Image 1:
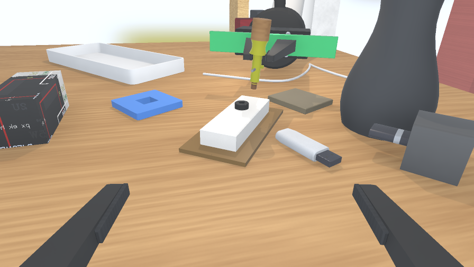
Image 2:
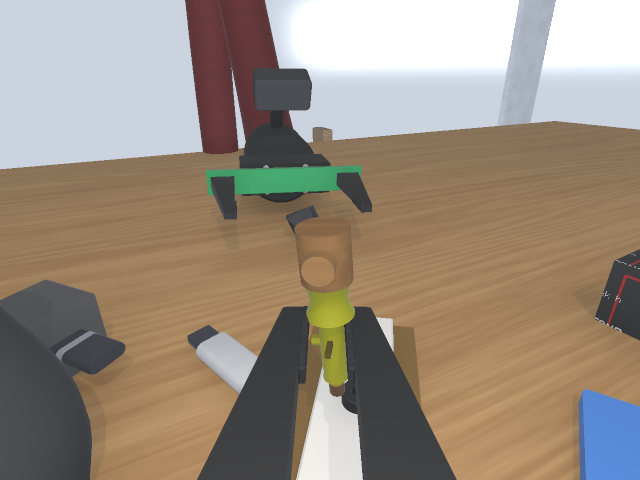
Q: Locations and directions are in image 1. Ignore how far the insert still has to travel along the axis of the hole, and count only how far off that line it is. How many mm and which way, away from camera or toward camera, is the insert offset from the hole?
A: 8.5 mm away from the camera.
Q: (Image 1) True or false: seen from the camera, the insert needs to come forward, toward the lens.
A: True
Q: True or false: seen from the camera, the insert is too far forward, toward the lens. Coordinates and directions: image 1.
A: False
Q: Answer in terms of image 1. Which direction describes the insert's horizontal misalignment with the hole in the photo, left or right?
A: Right
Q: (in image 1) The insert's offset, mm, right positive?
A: 9.6 mm
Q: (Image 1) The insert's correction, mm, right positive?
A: -9.6 mm
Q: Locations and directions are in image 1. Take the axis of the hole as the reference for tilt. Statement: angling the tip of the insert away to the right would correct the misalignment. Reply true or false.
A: true
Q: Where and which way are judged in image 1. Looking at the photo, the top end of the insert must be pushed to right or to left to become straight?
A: left
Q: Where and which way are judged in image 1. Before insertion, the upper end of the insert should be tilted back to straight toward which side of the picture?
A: Left
